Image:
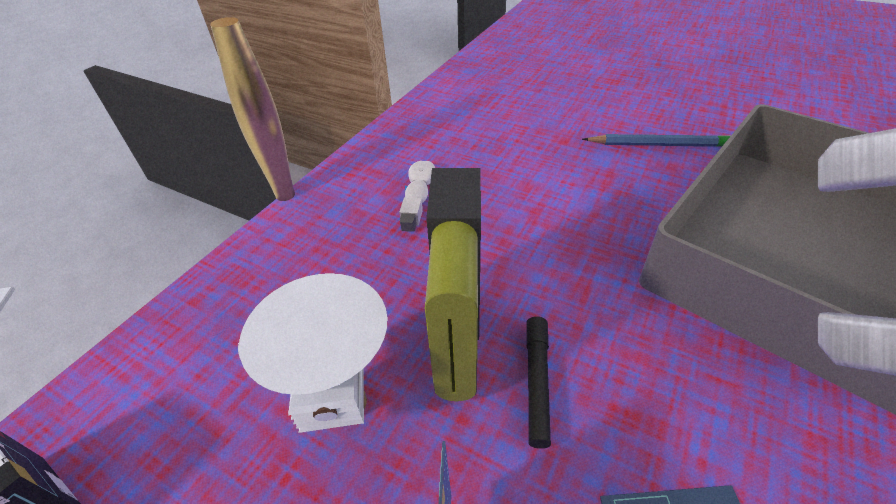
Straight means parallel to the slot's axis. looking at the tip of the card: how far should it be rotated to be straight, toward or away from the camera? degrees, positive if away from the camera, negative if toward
+2°
